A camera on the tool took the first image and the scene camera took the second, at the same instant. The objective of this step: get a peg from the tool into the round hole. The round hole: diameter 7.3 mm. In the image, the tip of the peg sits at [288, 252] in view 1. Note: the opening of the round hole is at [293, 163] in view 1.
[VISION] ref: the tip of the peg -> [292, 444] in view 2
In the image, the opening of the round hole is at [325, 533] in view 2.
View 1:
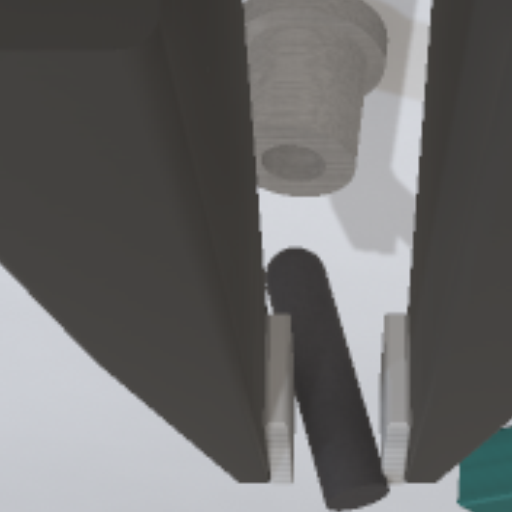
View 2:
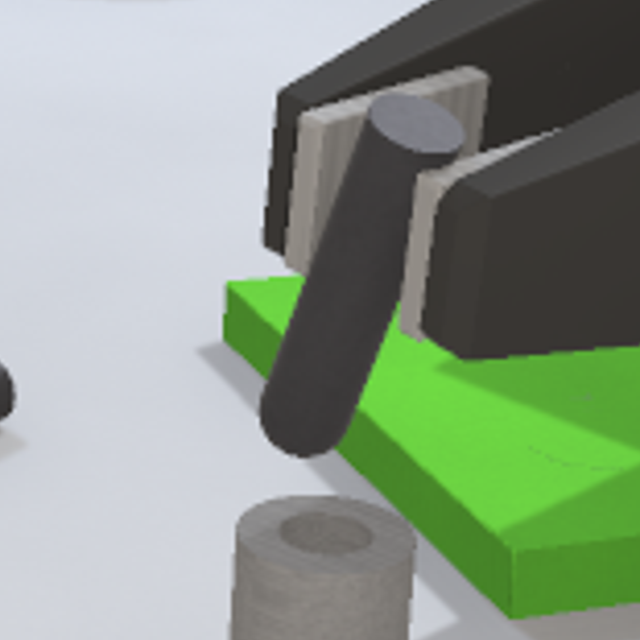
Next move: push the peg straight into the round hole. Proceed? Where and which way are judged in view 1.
No. Swing the peg's tail end 20° left, pivoting on its tip. Move the peg 0.8 mm left and 4.6 mm closer to the camera. Then slide it straight in.
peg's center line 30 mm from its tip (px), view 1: [357, 496]
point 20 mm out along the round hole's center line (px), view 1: [272, 321]
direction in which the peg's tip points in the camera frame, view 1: [-0.25, -0.90, 0.37]
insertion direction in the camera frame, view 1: [0.10, -0.91, 0.40]
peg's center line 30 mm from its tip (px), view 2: [415, 125]
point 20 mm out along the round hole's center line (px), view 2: [343, 291]
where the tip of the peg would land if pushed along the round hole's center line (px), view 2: [285, 550]
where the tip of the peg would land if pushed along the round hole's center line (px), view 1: [297, 186]
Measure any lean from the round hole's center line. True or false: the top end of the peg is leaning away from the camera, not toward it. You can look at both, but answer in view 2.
False
